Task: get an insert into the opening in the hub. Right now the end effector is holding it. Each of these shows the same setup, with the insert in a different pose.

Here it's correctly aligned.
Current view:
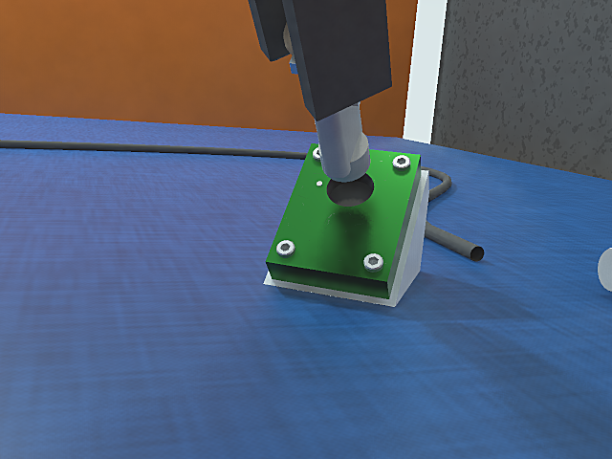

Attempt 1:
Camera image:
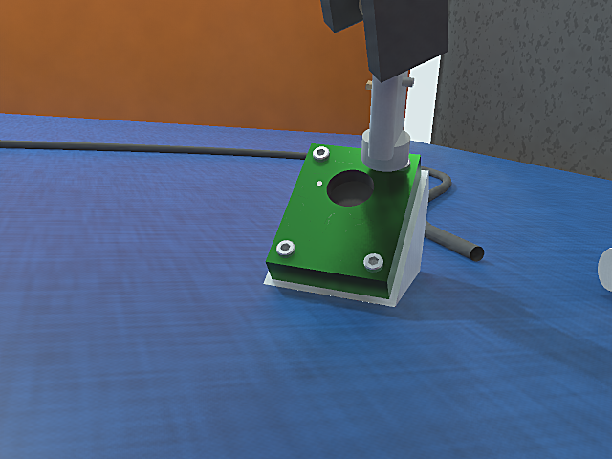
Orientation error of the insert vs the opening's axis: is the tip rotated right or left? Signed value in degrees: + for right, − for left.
-9
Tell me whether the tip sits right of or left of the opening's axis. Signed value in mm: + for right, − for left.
12.8
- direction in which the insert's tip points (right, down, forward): [0.00, 0.83, 0.56]
